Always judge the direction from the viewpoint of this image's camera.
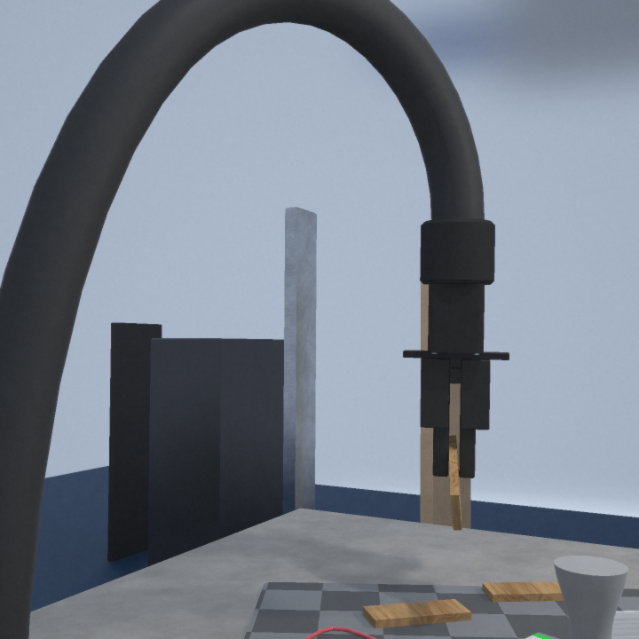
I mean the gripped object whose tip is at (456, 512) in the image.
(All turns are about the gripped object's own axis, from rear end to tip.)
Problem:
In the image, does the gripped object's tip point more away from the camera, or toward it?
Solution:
toward
